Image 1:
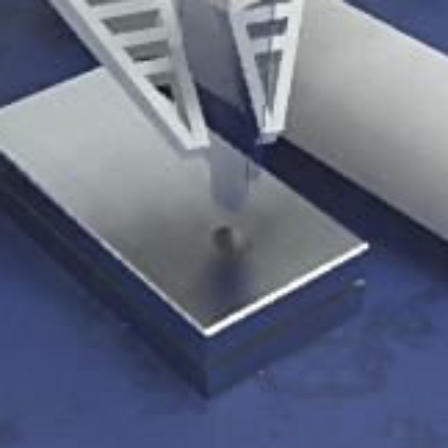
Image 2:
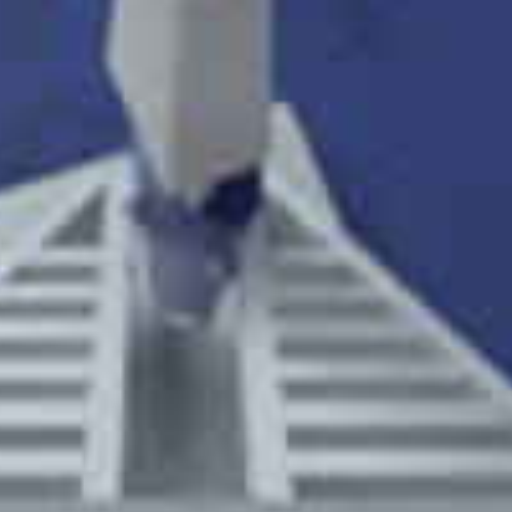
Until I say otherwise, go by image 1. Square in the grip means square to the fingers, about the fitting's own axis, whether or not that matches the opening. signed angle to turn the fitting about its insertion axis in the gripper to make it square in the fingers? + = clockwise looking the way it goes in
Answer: +22°
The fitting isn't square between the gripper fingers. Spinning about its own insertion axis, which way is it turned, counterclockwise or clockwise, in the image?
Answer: counterclockwise
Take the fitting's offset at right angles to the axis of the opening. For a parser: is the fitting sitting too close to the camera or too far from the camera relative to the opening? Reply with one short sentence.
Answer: It is too far from the camera.
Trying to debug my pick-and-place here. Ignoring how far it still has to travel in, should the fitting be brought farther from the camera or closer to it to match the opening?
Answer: Closer
